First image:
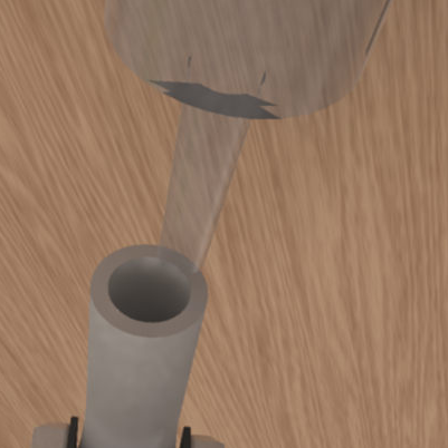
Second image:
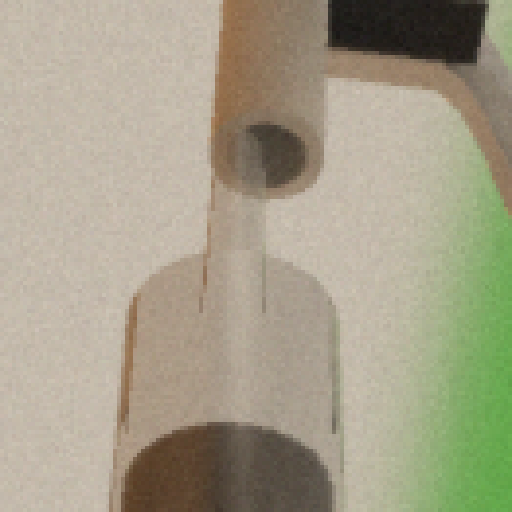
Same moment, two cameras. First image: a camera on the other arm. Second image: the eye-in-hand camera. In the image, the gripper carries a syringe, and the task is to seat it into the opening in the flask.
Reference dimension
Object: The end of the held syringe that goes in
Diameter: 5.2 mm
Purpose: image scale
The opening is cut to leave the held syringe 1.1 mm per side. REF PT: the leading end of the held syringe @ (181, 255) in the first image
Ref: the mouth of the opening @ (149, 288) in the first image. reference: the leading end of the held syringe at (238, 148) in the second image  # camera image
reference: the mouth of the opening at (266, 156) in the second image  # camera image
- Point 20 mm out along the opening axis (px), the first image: (174, 102)
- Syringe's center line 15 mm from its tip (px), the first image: (213, 123)
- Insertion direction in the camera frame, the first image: [-0.09, 0.59, 0.81]
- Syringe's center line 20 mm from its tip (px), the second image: (233, 306)
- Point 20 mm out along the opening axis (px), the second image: (257, 317)
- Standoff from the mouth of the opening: 2 mm
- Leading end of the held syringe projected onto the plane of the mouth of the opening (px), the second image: (239, 133)
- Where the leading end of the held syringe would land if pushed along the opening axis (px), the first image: (179, 270)

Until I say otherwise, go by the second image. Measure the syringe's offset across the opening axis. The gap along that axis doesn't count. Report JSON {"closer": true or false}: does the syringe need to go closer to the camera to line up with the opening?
{"closer": false}

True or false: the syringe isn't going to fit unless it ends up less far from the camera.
False

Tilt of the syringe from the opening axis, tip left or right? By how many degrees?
Left, 2 deg

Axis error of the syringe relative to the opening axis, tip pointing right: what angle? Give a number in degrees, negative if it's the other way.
-2

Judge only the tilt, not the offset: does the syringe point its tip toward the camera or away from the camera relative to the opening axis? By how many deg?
Away, 2 deg

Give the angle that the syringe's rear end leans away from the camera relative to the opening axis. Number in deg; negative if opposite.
-2
